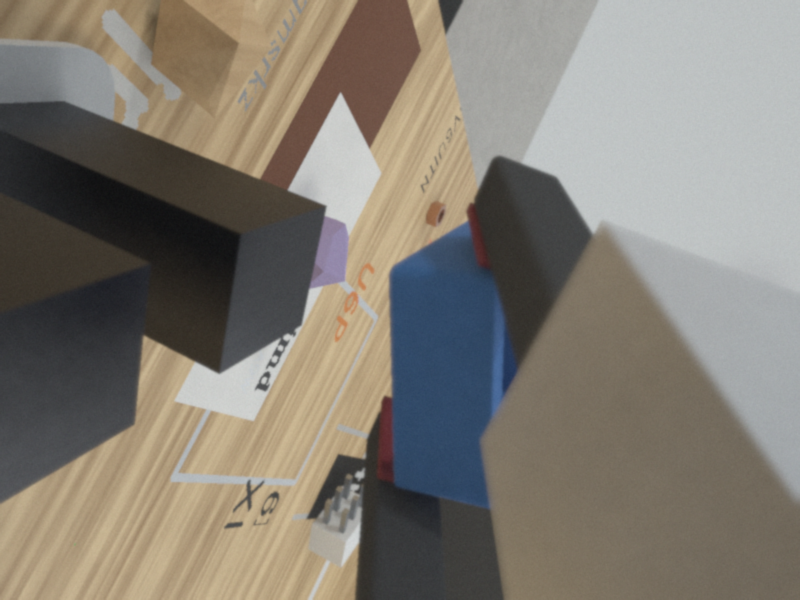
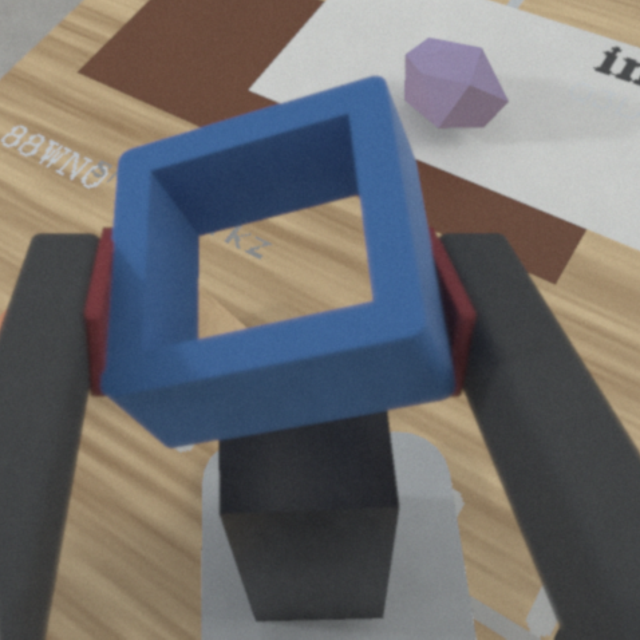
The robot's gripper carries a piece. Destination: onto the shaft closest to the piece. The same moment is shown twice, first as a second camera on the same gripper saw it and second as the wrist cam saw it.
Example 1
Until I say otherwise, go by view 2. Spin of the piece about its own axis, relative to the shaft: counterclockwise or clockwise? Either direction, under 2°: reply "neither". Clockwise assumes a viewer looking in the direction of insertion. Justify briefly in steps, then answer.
Across its leading end, its midline runs from (165, 324) to (434, 263)
Matched to the shaft, that would run from (165, 323) to (434, 263)
So it's rolled about 0°
=> neither
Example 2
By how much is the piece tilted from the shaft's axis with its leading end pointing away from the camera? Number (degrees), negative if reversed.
-1
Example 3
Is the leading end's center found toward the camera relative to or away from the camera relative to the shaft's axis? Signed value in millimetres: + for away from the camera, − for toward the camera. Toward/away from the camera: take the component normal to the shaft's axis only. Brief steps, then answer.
View 2: leading end at (293, 295), shaft at (302, 426)
View 1: leading end at (434, 342), shaft at (275, 286)
Let g be the gap along the axis, d the offset away from view 2's camera, and s the offset to the right in view 2
s ≈ 0.2 mm
In view 2 it looks 15.7 mm out along the axis: 0.4 g + 0.92 d = 15.7
In view 1 it looks 26.9 mm out along the axis: 0.89 g + 0.4 d + 0.23 s = 26.9
Solving: g = 28.0 mm, d = 4.9 mm
=> 4.9
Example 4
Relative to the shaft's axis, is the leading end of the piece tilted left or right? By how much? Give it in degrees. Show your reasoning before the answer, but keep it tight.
Leading end at (293, 295)
10 mm back along its center line: (264, 251)
If it were straight, that would be at (288, 248)
The difference has a component of 25.1 px left
At about 8.87 px/mm, that's 25.1 / 8.87 = 2.8 mm
Its tail end leans asin(2.8 / 10) = 16° that way, so its leading end points right
=> right, 16°
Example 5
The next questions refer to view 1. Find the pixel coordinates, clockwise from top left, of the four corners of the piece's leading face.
(387, 267), (469, 218), (467, 394), (393, 490)
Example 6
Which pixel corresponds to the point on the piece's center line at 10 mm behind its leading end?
(494, 351)
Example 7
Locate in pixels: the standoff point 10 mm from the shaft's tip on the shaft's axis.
(325, 308)
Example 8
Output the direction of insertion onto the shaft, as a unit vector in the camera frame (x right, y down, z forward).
[-0.88, -0.38, 0.29]
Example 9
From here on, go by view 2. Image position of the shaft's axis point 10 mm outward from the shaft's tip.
(300, 396)
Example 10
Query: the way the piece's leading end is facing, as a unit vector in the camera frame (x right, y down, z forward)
[0.40, 0.54, 0.74]
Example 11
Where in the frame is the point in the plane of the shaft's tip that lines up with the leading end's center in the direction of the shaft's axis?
(301, 395)
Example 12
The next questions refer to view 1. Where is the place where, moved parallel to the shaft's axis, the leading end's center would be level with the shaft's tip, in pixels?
(291, 279)
